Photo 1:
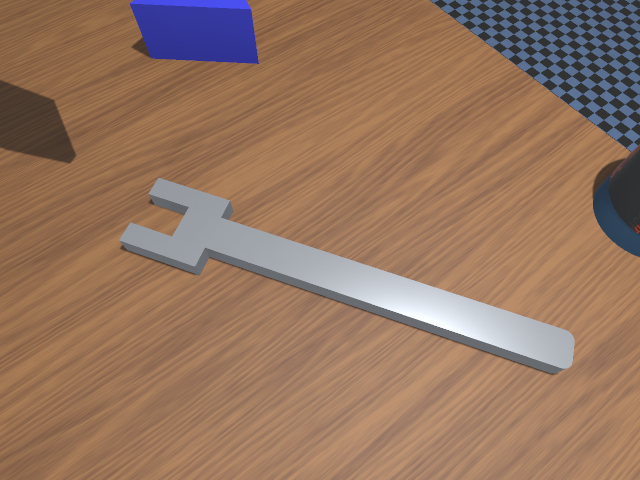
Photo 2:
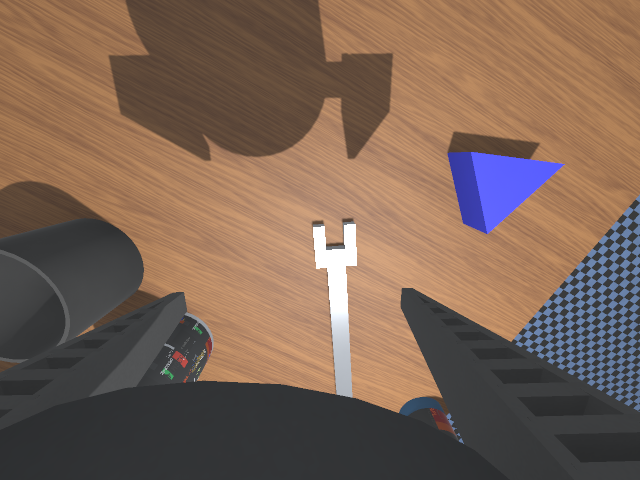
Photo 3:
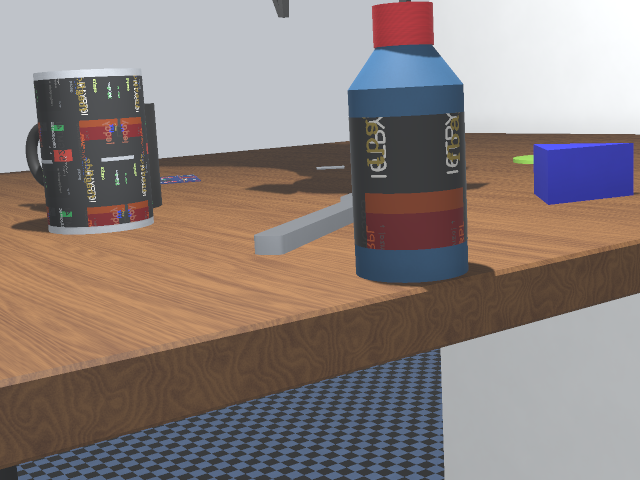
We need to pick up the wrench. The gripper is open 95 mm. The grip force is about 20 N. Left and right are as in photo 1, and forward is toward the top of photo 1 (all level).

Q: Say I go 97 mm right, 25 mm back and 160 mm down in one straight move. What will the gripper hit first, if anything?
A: The table
